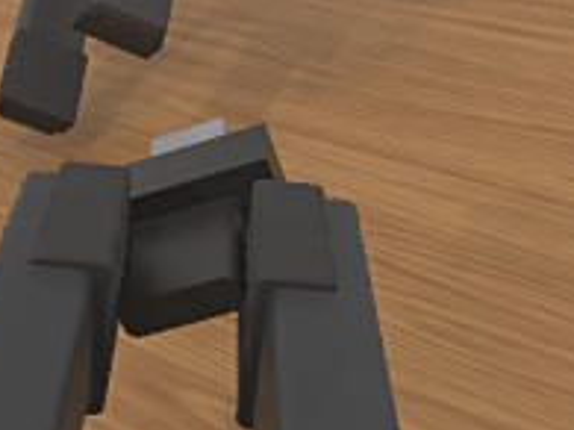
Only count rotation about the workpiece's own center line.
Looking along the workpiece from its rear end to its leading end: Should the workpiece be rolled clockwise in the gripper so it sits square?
yes

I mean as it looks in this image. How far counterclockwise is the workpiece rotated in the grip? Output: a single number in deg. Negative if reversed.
24

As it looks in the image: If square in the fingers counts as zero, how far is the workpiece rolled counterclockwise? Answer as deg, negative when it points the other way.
24
